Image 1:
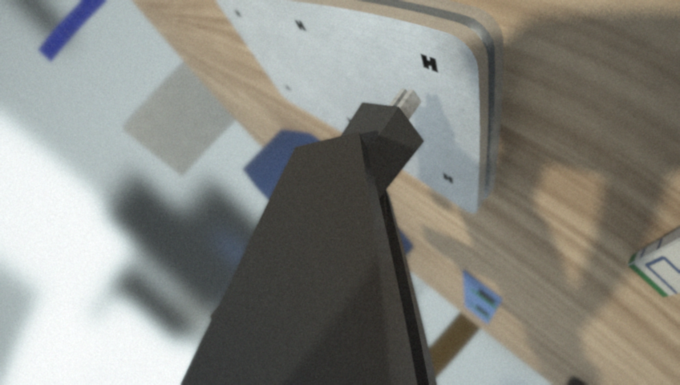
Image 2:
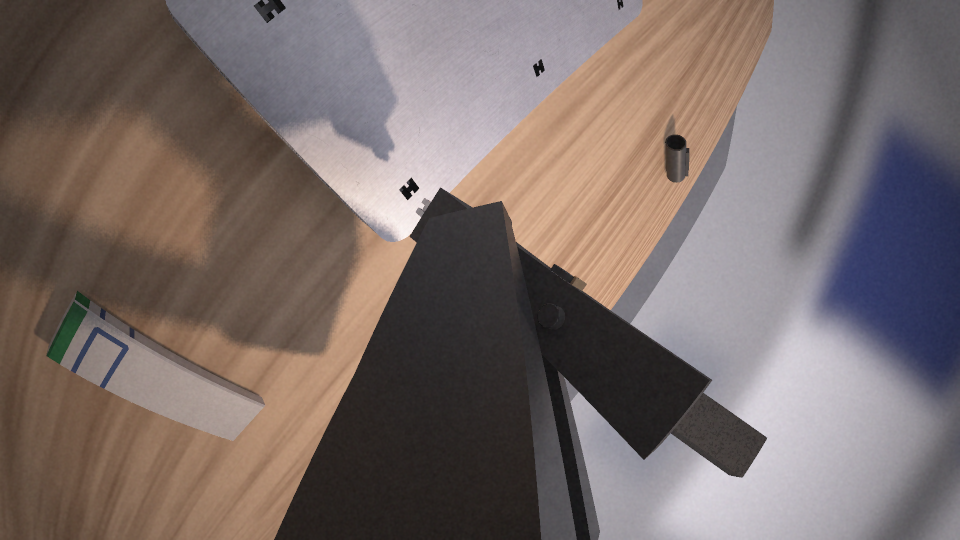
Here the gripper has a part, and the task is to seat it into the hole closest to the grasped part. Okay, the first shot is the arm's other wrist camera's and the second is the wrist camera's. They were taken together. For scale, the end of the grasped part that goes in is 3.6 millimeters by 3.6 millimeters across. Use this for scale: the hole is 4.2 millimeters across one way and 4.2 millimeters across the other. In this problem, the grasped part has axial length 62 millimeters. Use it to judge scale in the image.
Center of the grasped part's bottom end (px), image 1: [411, 94]
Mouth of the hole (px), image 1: [429, 63]
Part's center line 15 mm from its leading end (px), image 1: [372, 150]
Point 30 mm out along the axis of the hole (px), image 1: [337, 155]
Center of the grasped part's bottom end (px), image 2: [425, 208]
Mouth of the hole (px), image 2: [409, 189]
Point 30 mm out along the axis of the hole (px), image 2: [500, 244]
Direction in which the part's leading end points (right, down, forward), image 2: [-0.57, -0.49, 0.65]
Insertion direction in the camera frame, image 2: [-0.67, -0.48, 0.56]
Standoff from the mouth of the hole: 9.6 mm
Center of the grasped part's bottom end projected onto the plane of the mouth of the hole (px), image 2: [401, 193]
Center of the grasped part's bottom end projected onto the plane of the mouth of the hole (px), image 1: [437, 68]

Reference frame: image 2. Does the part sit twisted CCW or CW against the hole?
It sits twisted 18.1° CCW.

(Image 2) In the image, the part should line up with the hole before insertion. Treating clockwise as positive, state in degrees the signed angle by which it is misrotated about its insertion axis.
-18.1°

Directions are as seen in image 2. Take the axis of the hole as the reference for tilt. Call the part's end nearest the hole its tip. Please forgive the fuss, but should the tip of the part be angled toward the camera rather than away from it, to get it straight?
Yes

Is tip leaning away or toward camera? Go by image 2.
away

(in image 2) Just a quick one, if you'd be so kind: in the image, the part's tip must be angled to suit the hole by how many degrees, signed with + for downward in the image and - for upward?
+3.4°

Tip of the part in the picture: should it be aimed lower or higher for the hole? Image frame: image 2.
lower

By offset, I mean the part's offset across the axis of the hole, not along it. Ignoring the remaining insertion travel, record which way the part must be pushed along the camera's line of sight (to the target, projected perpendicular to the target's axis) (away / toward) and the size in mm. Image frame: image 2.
Away, 1.3 mm

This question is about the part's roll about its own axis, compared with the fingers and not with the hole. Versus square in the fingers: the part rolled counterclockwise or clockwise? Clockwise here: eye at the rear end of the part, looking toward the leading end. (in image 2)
Counterclockwise

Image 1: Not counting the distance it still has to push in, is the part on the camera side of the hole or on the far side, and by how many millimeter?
On the camera side, 0.6 mm.

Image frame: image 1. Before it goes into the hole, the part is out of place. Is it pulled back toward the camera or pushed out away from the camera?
Pulled back
